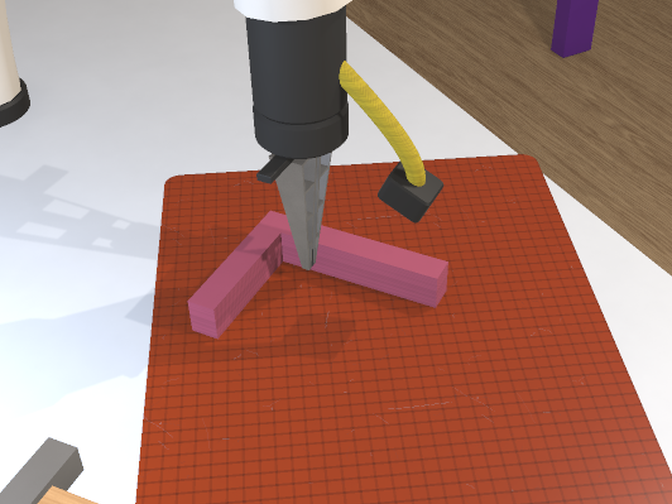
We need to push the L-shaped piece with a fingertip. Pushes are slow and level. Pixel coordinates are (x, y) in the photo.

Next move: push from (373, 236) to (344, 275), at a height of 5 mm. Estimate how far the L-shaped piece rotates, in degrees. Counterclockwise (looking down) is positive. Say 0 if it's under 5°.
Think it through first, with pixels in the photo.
In the photo, it goes mostly down.
The center of mass is at (307, 266). Projected to the push's height, it's at (307, 276).
The push's line passes right of the center of mass.
Pushing down, right of the center of mass, turns it clockwise.
Answer: -12
